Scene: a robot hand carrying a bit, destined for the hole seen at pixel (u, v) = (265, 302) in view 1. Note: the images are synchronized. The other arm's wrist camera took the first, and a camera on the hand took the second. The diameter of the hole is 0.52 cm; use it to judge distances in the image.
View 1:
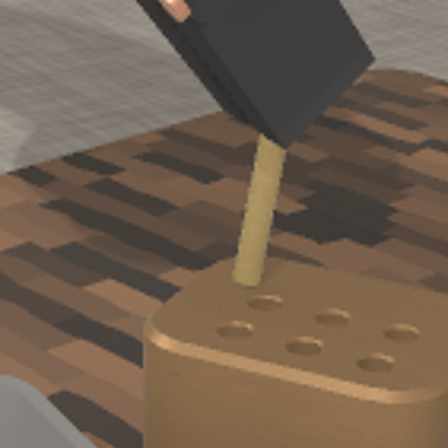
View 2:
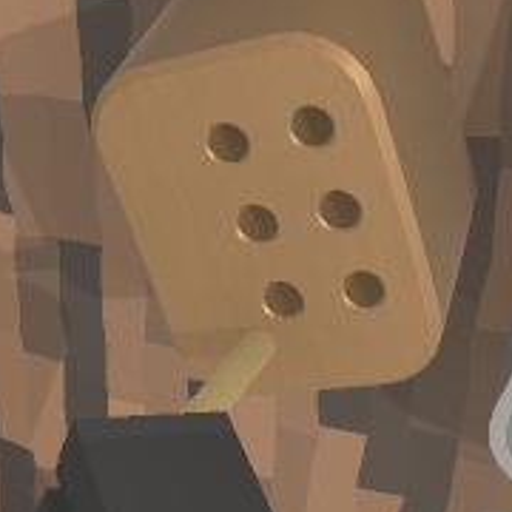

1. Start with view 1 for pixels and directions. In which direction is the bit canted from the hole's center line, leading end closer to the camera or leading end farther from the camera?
closer
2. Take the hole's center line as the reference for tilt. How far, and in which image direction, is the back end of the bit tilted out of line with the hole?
8° to the right
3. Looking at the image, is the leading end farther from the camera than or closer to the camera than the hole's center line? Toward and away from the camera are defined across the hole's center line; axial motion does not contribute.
farther
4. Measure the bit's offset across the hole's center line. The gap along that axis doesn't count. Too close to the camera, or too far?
Too far.
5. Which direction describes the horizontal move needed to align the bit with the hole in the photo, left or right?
Right
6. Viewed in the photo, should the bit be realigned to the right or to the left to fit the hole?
Right
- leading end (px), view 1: [245, 283]
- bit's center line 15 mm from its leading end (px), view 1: [263, 190]
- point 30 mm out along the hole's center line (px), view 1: [276, 110]
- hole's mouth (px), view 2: [281, 301]
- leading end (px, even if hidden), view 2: [262, 341]
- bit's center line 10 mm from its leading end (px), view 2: [227, 383]
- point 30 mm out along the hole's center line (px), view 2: [206, 458]
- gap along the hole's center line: 0 mm
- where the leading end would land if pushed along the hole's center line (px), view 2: [263, 339]
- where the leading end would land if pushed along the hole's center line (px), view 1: [245, 285]
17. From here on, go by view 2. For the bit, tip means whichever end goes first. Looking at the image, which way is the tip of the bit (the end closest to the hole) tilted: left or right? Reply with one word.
right
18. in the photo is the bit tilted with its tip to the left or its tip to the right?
right
